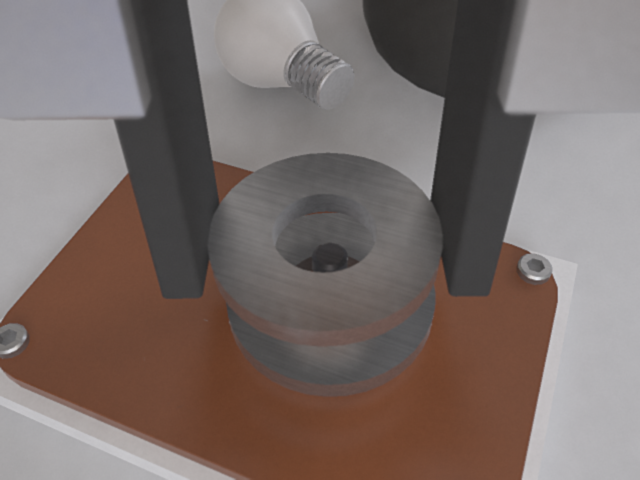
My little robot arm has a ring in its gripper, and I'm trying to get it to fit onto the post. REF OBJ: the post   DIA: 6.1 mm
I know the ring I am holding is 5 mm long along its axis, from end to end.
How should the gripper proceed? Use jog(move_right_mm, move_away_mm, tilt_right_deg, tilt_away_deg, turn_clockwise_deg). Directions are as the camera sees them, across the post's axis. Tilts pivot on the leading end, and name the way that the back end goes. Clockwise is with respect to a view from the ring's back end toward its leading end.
jog(0.8, -0.1, 1, 0, 0)
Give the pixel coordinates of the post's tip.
(329, 253)
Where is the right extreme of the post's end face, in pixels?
(343, 253)
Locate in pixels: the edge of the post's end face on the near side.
(330, 265)
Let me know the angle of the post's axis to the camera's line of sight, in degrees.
39
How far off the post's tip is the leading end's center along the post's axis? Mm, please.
1 mm
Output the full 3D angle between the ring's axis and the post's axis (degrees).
1
